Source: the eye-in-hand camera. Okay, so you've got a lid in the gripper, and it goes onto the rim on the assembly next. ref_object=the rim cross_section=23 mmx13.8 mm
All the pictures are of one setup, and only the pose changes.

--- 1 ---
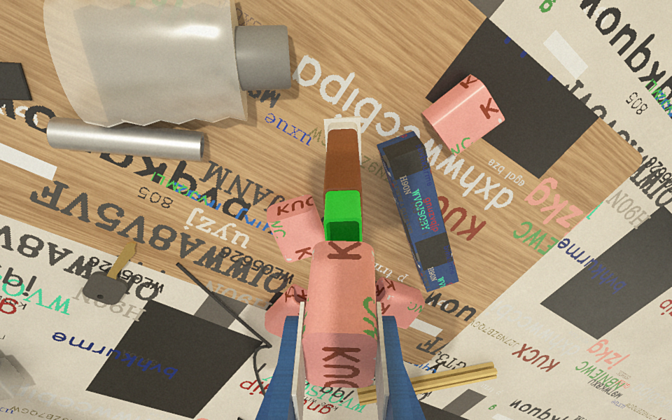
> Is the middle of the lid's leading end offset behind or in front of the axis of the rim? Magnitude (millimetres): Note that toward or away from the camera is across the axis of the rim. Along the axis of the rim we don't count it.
In front, 4.3 mm
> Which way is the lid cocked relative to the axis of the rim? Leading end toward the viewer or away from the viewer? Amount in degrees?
Toward, 7.9 degrees
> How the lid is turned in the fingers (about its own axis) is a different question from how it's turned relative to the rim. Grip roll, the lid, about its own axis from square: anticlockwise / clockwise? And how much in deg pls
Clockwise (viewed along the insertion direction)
Anticlockwise, 0.1 degrees
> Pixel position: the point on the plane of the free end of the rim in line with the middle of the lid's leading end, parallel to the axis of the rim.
[343, 234]
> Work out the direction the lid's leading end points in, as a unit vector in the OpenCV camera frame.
[0.04, -0.65, 0.76]

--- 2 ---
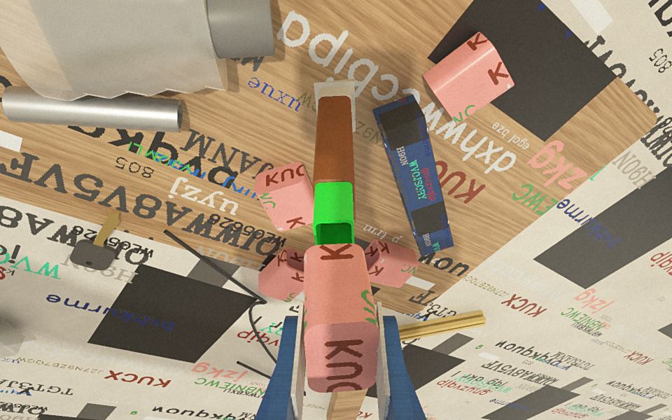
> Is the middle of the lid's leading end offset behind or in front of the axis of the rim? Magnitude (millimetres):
Behind, 2.2 mm
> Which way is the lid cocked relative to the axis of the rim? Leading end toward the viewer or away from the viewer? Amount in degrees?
Away, 10.9 degrees
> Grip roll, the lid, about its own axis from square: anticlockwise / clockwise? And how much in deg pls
Anticlockwise, 0.4 degrees
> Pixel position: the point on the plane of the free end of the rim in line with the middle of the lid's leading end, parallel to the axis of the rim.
[334, 247]
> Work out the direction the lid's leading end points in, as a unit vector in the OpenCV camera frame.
[-0.07, -0.53, 0.84]
